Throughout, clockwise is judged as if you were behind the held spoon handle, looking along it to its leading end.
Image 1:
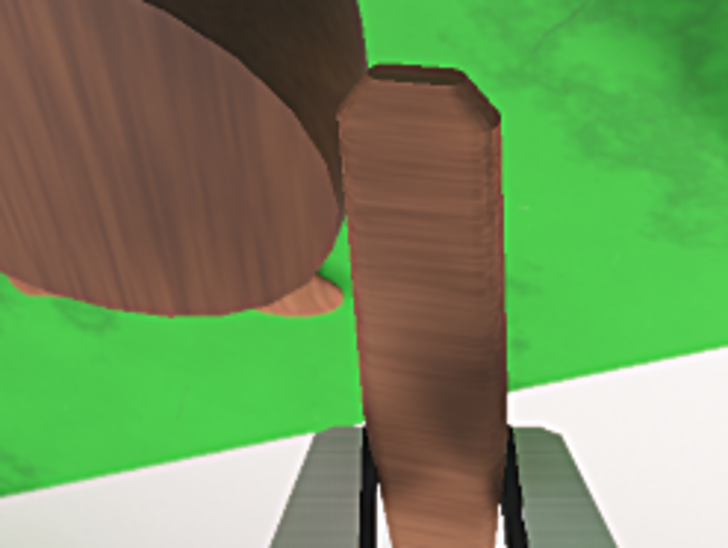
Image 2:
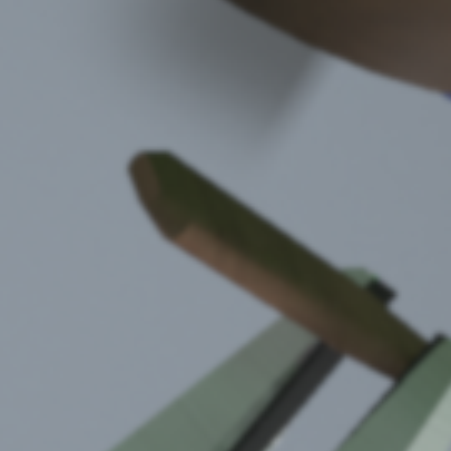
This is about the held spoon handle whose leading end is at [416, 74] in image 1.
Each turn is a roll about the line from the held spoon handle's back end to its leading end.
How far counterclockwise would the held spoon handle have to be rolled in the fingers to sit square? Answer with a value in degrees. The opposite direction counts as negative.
-15
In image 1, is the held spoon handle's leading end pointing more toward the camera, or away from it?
Toward
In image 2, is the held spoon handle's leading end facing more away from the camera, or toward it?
Toward
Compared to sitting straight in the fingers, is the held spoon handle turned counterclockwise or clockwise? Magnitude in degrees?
15 degrees counterclockwise
